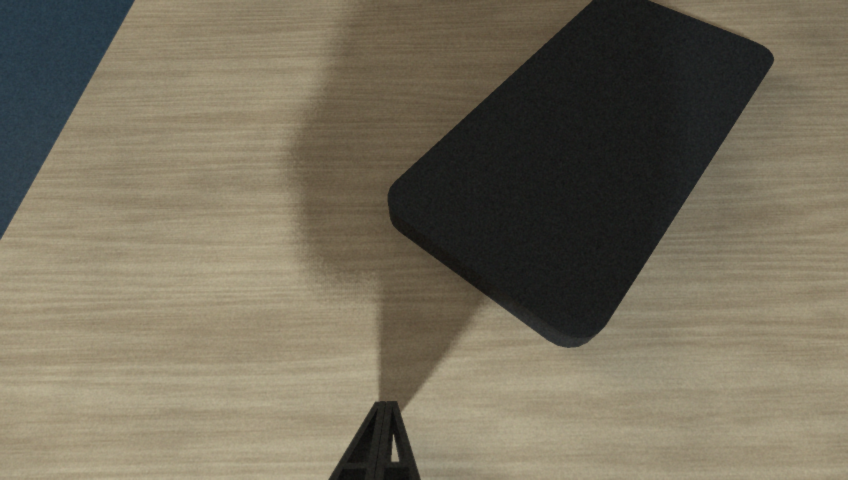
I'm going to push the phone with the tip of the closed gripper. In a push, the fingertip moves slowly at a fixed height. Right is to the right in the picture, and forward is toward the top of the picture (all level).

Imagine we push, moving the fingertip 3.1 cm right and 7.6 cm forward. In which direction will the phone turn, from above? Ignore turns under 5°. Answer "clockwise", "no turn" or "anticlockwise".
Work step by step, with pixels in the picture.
The push goes from (386, 413) to (484, 183).
In the picture, it goes mostly up.
The center of mass is at (597, 126).
The push's line passes left of the center of mass.
Pushing up, left of the center of mass, turns it clockwise.
Answer: clockwise
